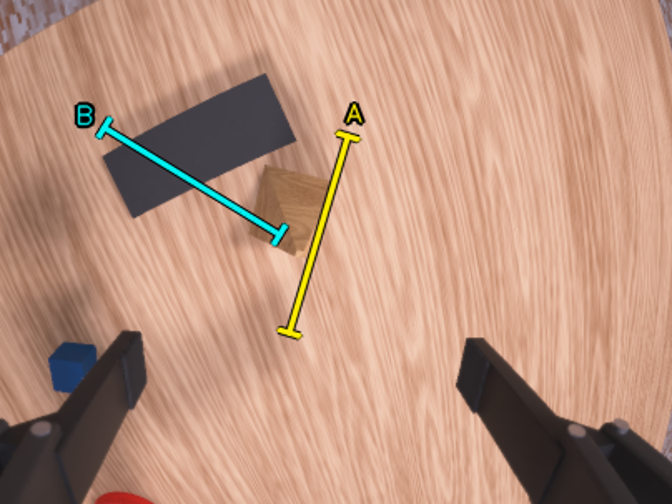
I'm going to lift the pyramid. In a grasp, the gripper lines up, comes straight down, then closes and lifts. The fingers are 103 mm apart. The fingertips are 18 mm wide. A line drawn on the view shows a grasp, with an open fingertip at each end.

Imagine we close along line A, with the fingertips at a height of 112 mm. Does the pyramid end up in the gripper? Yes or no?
Yes
